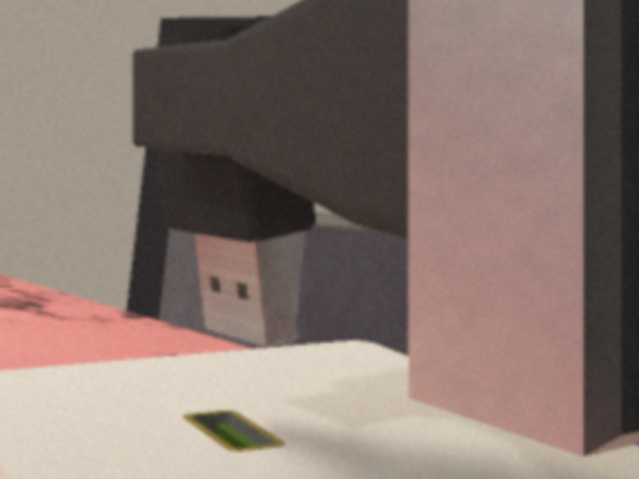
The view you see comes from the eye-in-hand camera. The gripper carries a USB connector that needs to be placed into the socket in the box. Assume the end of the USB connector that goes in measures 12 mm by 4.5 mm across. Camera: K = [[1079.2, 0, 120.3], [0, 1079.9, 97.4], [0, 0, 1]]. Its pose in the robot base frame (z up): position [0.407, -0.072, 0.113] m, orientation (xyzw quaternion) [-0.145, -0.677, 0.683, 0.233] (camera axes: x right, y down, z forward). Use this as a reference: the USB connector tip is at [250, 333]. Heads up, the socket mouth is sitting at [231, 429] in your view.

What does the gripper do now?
Tilt the USB connector's back end 6 deg right and 3 deg away from the camera, pivoting on its tip. Twist it 10 deg clockwise, as seen from its back end. Shift the USB connector 0.0021 m left and 0.0012 m towards the camera. Then guide it straight in.
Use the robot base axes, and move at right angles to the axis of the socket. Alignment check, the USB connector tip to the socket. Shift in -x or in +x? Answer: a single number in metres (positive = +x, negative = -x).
0.0024
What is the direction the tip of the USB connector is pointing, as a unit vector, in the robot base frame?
[-0.24, 0.04, -0.97]
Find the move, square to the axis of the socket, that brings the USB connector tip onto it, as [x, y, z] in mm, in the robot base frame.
[2.4, -0.3, -0.3]
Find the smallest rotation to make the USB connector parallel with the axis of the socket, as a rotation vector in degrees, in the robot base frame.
[-1, -7, 0]
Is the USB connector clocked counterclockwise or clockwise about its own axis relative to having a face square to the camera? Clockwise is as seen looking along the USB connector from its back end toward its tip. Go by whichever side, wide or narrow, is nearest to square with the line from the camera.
Counterclockwise
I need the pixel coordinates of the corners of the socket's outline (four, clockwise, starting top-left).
[188, 416], [228, 412], [278, 444], [235, 449]
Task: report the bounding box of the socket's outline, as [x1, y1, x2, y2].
[188, 412, 278, 449]
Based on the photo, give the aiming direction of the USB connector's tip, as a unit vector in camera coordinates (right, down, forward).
[0.11, 0.99, 0.05]
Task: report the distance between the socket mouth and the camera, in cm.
12.7 cm
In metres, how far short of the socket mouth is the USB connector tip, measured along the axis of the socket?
0.0106 m
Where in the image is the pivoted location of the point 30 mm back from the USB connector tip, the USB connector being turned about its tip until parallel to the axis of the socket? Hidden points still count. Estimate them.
[250, 68]
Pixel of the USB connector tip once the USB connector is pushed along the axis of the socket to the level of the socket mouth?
[250, 427]
